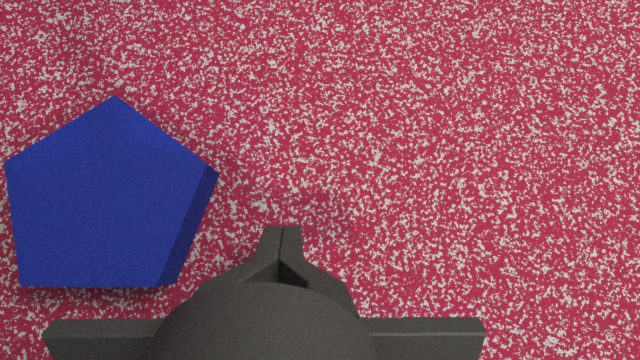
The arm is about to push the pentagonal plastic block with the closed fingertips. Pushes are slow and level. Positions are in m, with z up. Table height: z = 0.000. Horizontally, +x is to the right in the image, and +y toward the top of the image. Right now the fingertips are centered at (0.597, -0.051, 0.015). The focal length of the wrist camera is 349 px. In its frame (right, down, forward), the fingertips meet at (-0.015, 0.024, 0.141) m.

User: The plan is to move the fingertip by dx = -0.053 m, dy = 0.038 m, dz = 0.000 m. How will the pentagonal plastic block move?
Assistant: It slides, and turns counterclockwise by about 30° (seen from above).

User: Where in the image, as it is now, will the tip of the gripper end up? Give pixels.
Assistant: (161, 148)

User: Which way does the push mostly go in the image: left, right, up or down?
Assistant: left

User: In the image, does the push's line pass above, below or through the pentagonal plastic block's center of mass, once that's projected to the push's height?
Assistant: Above it

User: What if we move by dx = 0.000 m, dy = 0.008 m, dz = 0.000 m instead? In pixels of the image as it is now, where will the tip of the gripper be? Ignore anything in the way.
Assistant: (284, 220)
